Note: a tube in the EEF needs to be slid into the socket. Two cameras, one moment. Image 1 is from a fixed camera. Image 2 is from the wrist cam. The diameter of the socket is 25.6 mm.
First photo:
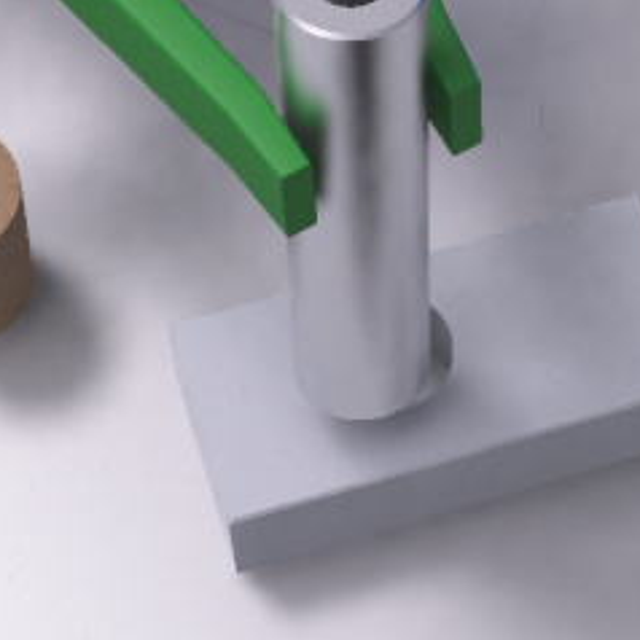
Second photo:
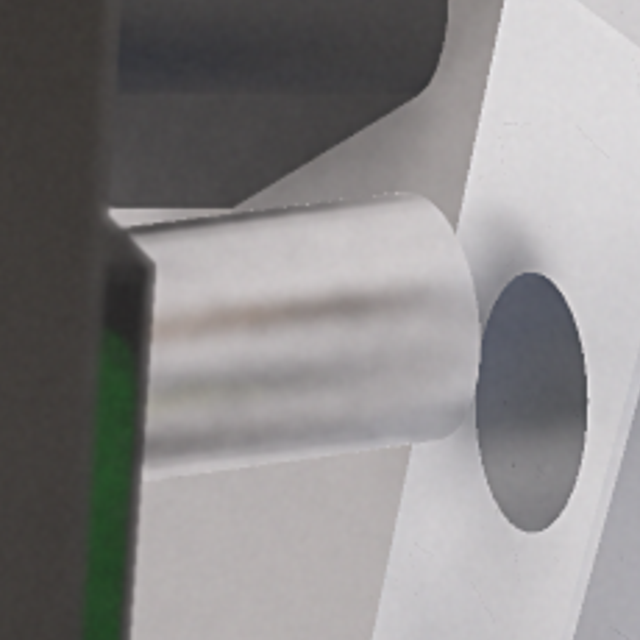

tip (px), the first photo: [361, 364]
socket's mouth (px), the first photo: [385, 350]
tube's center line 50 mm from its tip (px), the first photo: [356, 191]
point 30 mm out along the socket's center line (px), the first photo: [379, 273]
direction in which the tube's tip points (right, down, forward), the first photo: [-0.03, 0.62, 0.79]
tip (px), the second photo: [415, 316]
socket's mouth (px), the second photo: [527, 402]
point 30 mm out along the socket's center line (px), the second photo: [222, 402]
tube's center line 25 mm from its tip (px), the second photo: [173, 348]
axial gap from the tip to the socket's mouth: 10.0 mm
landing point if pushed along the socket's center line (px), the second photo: [516, 316]
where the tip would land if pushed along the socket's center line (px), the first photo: [363, 389]
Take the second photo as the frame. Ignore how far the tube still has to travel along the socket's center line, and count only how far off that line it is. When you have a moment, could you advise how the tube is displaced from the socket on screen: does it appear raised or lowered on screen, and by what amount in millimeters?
Raised, 8.5 mm
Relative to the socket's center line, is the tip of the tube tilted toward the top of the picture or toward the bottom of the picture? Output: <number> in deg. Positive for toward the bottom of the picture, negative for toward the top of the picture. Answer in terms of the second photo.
-7
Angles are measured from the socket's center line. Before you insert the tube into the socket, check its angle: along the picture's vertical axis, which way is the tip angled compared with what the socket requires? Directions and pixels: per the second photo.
Up
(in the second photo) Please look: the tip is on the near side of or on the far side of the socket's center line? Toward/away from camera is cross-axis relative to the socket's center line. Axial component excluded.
far side
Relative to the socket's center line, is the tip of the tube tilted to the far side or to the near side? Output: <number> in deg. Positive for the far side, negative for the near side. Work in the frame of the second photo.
6
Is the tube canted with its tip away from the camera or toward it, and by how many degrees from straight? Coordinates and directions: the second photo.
Tip away from the camera, 6°
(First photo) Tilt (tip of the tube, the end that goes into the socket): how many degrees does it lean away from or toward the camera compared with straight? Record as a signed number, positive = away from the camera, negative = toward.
-9°
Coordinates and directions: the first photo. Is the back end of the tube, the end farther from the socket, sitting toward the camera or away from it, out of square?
Away from it
